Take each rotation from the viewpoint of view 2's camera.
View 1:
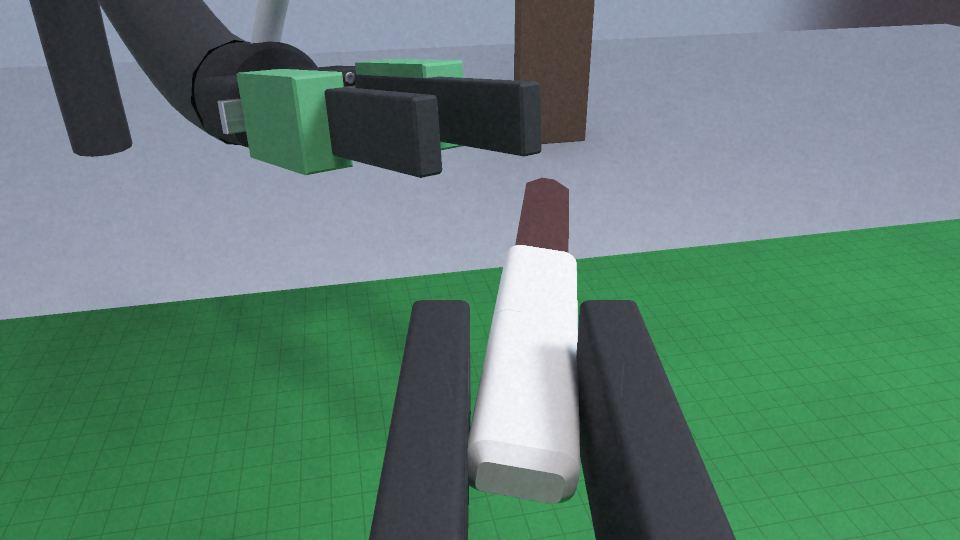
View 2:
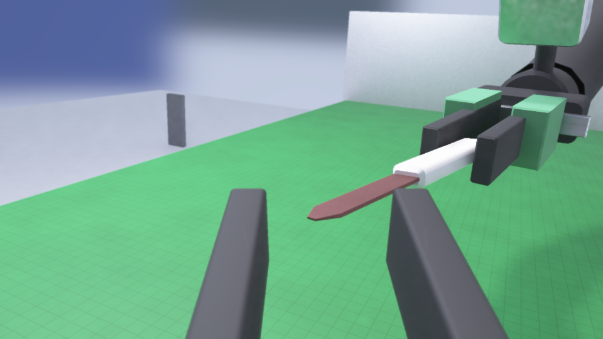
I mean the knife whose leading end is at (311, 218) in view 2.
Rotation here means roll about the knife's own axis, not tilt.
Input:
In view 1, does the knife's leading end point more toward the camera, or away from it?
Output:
Away

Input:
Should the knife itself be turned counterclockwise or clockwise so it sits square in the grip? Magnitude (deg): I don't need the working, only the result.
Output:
7° clockwise

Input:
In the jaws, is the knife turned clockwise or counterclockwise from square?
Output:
Counterclockwise
